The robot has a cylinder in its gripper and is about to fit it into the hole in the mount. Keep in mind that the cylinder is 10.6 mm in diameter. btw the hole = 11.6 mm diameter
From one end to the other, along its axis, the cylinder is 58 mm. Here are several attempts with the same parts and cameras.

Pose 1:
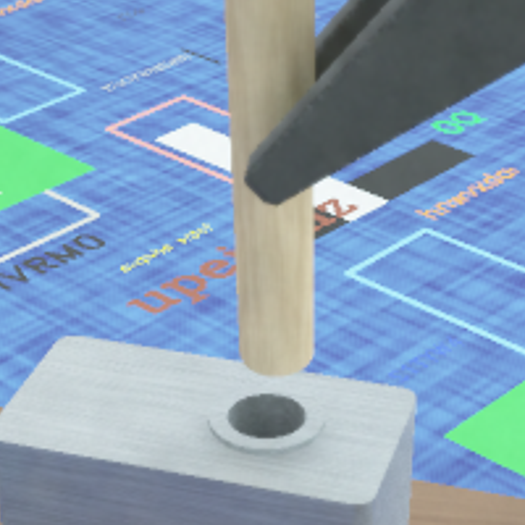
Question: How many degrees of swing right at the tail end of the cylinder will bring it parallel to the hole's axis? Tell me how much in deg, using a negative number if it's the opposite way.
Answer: 0.8

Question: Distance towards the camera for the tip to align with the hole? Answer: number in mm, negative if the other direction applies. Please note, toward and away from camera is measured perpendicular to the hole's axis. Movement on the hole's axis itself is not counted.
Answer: 0.0

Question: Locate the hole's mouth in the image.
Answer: [266, 415]

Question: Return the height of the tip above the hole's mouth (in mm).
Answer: 11.0

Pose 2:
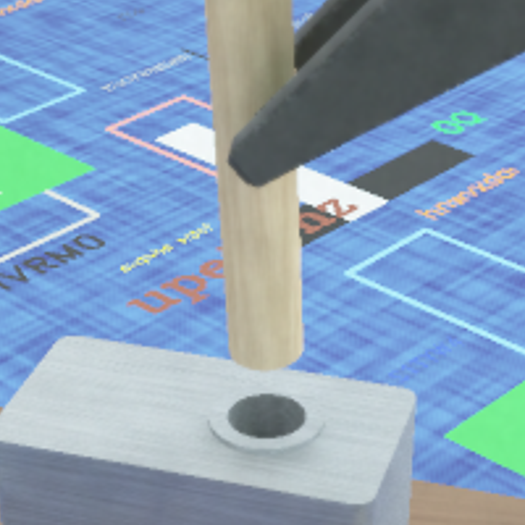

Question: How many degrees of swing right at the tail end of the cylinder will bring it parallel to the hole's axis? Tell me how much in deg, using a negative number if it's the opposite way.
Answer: 2.0

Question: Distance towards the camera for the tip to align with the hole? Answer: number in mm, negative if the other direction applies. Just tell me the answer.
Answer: 0.0

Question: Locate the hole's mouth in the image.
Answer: [266, 415]

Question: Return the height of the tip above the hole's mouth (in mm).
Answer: 11.6

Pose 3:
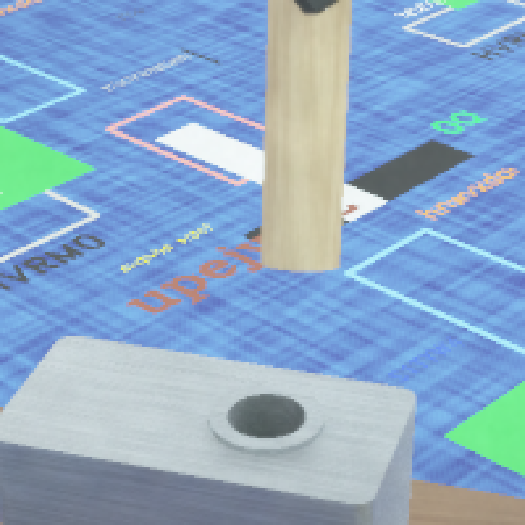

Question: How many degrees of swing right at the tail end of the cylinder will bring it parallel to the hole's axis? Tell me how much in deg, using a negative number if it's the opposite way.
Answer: -2.0

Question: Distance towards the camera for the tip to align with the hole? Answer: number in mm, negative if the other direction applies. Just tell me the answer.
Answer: -5.5

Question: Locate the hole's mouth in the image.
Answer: [266, 415]

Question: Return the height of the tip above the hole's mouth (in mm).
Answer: 28.0

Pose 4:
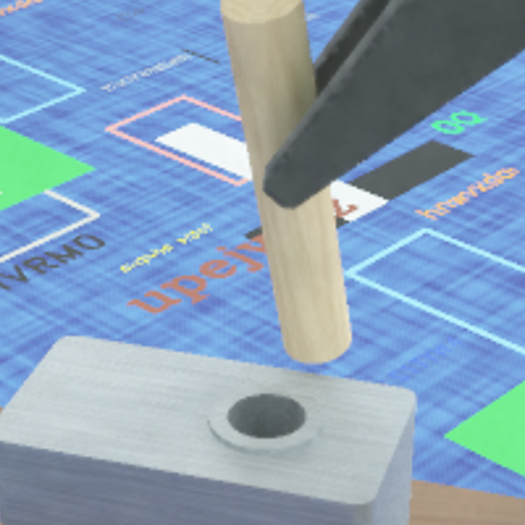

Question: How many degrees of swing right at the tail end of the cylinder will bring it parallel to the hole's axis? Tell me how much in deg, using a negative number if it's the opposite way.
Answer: 7.9

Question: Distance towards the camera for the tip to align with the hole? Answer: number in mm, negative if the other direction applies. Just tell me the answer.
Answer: 17.1

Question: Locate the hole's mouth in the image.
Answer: [266, 415]

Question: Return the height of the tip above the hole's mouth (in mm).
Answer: 2.5

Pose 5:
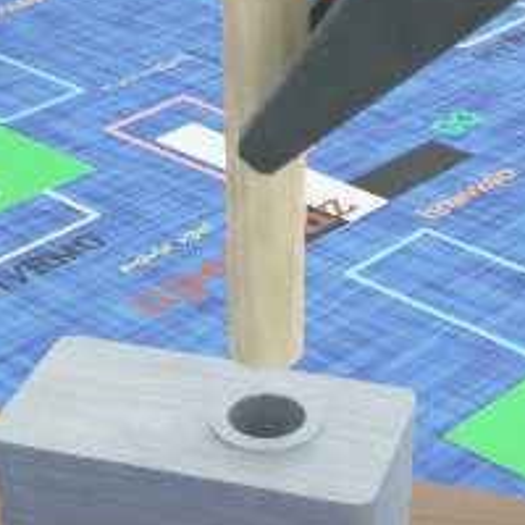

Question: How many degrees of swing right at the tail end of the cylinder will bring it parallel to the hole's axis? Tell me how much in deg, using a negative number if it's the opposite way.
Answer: -0.3

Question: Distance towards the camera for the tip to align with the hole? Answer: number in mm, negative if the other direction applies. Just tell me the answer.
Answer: 0.0

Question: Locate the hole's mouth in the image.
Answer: [266, 415]

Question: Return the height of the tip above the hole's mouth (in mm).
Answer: 11.3

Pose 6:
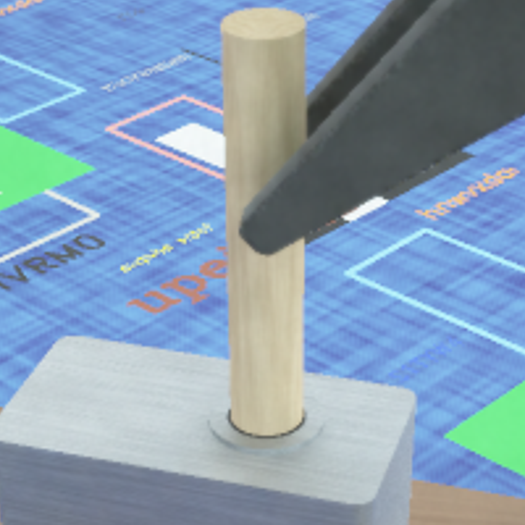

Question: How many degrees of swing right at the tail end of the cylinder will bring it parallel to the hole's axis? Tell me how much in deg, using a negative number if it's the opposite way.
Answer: 0.0

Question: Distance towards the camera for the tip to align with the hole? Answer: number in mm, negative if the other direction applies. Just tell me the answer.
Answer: 0.0

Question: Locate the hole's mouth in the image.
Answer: [266, 415]

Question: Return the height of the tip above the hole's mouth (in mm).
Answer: 0.1

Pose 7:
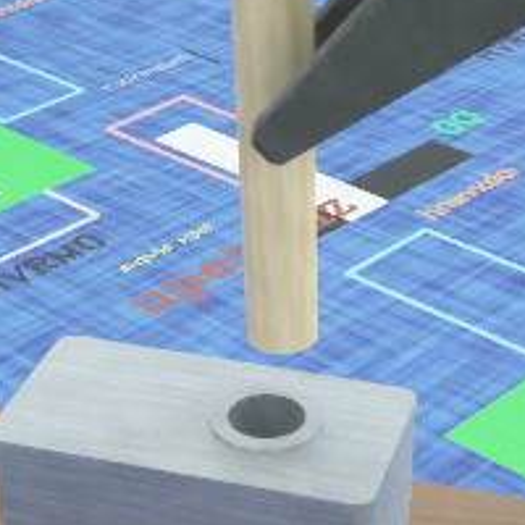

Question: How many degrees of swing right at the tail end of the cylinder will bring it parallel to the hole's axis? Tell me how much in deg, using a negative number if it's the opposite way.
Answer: 1.5

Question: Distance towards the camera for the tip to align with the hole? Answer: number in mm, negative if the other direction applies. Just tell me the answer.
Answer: 8.8

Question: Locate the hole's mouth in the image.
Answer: [266, 415]

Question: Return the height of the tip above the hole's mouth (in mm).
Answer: 8.2

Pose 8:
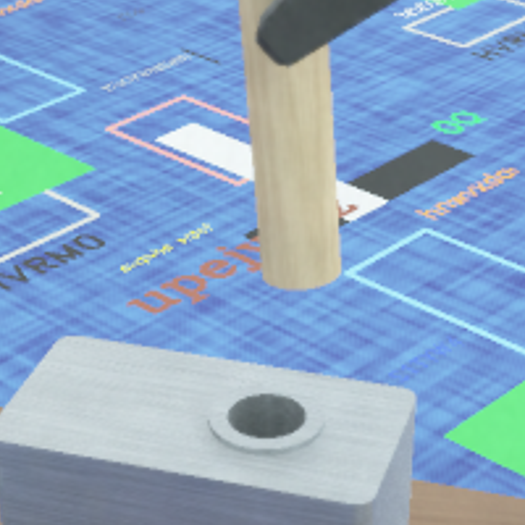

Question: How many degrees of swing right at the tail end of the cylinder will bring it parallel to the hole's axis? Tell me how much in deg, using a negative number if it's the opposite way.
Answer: 4.1

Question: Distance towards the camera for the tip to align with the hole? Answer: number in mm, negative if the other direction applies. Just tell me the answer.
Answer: -6.1

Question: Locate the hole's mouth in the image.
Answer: [266, 415]

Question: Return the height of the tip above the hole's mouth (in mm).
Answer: 27.1
